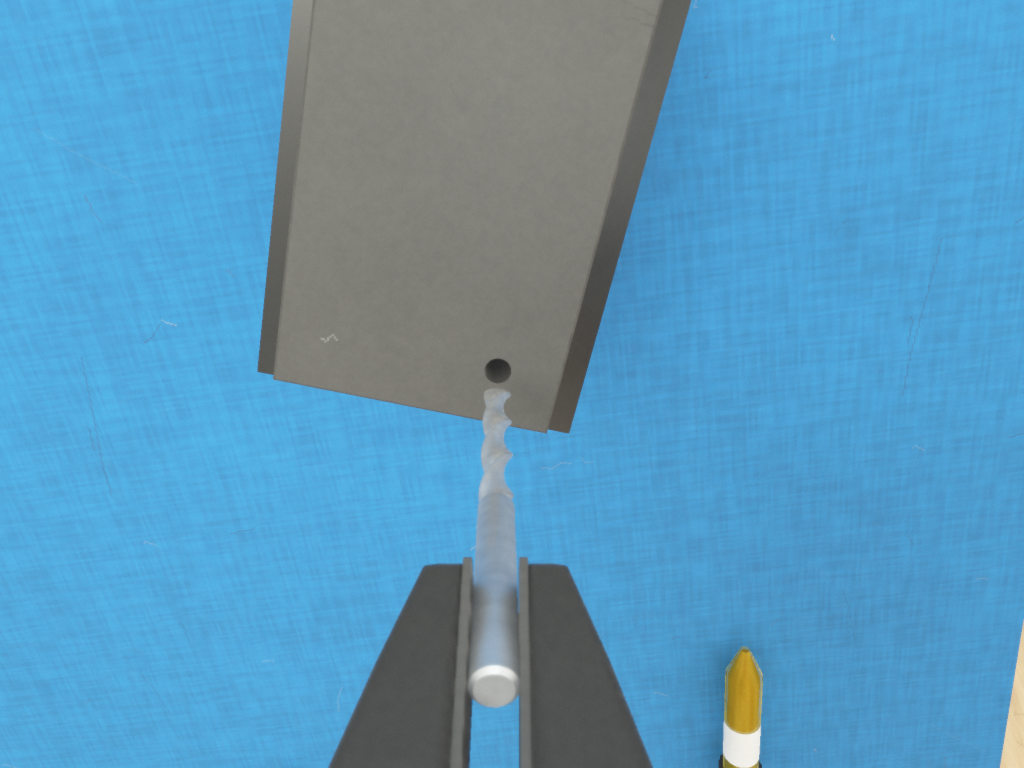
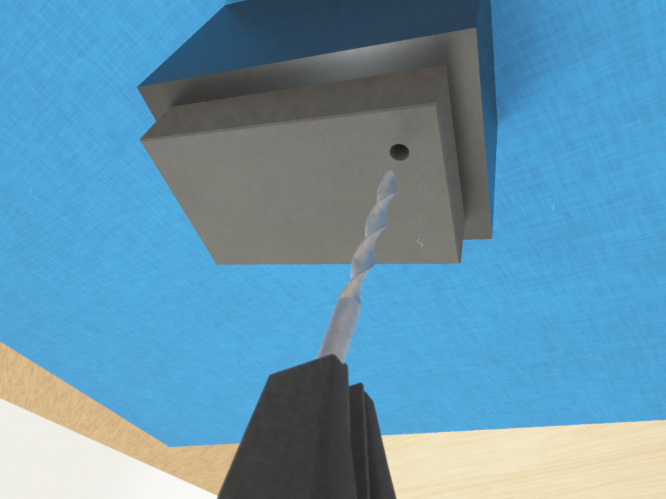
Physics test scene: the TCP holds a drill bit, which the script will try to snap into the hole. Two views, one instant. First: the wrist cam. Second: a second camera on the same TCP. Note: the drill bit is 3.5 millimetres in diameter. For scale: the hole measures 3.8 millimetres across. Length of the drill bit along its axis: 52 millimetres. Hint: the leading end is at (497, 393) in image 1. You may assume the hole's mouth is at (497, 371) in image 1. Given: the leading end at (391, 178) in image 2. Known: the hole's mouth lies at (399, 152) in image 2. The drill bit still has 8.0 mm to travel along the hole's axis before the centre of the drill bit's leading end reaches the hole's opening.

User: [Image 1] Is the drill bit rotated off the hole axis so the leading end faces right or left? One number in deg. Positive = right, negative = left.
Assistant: 0

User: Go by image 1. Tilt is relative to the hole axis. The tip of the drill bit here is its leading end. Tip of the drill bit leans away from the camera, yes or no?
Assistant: Yes

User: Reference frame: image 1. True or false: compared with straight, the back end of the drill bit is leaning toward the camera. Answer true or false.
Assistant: true

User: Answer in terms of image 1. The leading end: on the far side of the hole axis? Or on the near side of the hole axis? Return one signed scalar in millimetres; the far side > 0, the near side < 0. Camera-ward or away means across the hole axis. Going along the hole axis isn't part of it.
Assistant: -0.1
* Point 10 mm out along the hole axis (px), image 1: (496, 400)
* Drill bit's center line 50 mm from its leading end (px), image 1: (494, 669)
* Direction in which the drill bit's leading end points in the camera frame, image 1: [-0.02, -0.36, 0.93]
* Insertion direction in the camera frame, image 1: [-0.01, -0.39, 0.92]
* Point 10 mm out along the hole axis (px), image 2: (390, 185)
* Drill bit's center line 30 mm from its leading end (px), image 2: (346, 311)
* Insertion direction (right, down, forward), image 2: [0.25, -0.70, 0.66]
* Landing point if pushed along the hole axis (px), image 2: (399, 152)
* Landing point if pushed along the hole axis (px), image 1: (498, 370)
